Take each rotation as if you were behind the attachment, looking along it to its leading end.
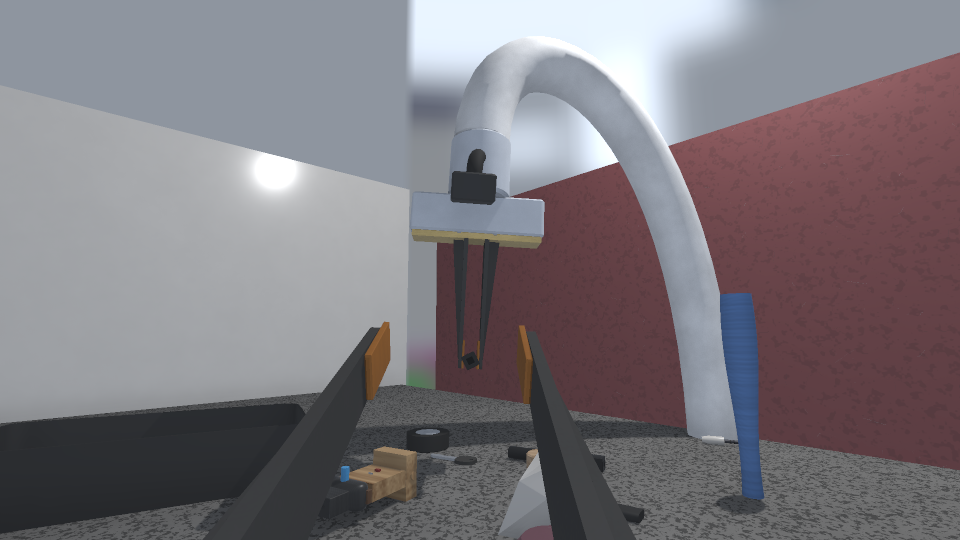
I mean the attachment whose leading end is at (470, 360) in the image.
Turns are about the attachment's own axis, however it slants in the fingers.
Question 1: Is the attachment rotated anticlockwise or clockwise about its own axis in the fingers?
clockwise
